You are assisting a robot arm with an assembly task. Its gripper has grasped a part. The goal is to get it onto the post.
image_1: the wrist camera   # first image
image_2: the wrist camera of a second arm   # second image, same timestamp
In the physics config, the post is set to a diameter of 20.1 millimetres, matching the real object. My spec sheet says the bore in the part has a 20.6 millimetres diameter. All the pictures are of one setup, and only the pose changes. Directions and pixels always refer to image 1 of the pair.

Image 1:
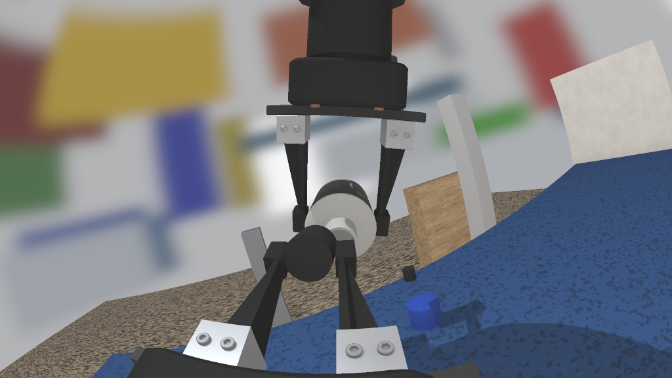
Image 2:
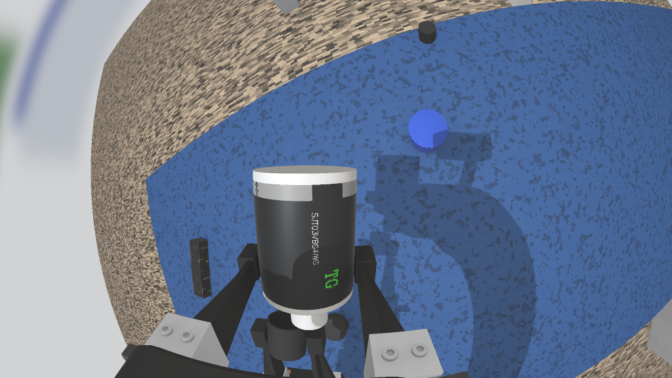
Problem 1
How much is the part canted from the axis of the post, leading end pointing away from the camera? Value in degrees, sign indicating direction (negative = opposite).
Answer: 8
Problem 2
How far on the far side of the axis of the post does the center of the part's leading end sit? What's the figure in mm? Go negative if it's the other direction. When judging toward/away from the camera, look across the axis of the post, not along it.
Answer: 2.4
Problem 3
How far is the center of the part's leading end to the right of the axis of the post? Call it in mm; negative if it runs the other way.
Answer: -12.5
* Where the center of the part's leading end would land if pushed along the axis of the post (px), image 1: (316, 243)
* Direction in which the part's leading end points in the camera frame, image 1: [0.11, -0.05, 0.99]
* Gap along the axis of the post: 2.1 mm

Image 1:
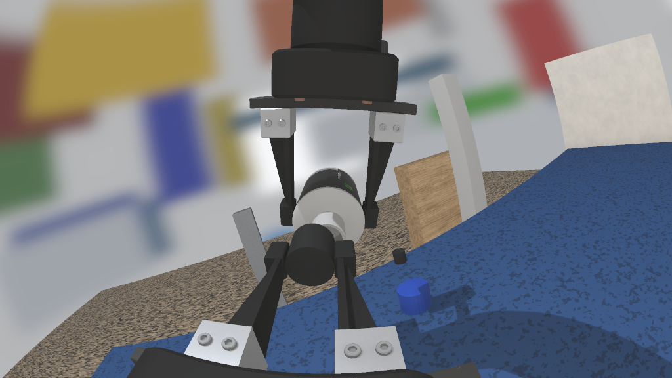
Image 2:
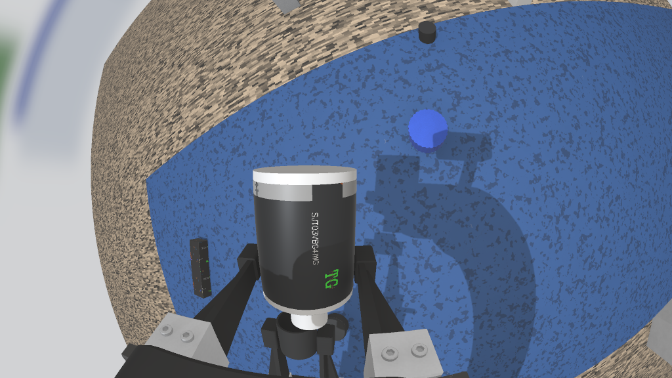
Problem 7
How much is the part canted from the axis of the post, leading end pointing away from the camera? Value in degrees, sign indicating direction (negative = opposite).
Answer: -2
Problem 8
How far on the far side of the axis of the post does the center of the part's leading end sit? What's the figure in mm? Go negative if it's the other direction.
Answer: 1.2
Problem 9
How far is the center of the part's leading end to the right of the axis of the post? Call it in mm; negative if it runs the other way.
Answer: -7.5
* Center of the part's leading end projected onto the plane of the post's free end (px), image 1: (313, 240)
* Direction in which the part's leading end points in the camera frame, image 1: [-0.01, -0.33, 0.95]
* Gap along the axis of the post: 1.9 mm
